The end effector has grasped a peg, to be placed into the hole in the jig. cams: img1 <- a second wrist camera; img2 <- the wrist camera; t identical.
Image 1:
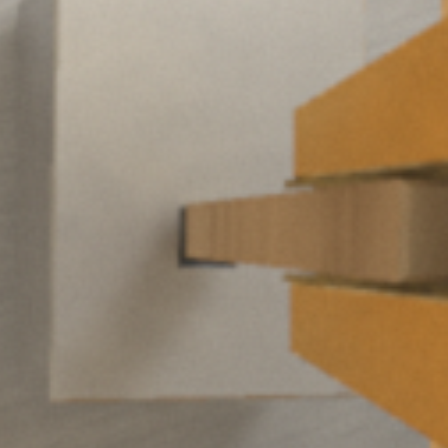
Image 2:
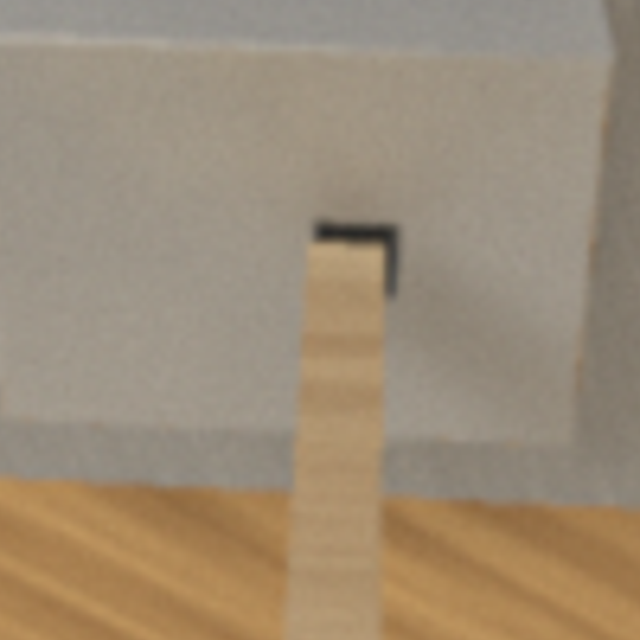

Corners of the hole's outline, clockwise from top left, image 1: (179, 207), (236, 207), (235, 267), (178, 267)
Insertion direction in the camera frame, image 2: [0.06, -0.47, 0.88]
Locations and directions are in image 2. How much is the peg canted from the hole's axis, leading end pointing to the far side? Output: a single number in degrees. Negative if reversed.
-10
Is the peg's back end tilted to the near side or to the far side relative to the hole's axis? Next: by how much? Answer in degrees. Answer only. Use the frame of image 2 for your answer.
Far side, 10°
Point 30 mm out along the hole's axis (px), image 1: (319, 239)
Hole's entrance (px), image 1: (207, 237)
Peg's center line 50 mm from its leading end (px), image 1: (349, 231)
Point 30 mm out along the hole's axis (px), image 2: (350, 460)
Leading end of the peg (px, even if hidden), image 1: (213, 230)
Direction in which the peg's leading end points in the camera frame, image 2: [0.06, -0.62, 0.79]
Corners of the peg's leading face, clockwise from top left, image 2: (313, 243), (379, 246), (377, 293), (312, 290)
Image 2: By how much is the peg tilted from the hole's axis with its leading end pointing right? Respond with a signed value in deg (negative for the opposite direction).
0
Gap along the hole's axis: 0.002 m
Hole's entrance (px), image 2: (355, 259)
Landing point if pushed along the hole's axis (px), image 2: (345, 259)
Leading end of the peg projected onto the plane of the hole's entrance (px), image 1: (207, 230)
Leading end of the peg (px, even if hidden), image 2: (345, 268)
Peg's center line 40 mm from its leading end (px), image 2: (332, 618)
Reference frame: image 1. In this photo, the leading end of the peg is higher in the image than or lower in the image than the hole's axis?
Higher
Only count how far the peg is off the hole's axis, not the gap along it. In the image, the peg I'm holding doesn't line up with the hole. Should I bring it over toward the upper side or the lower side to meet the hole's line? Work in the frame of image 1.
lower
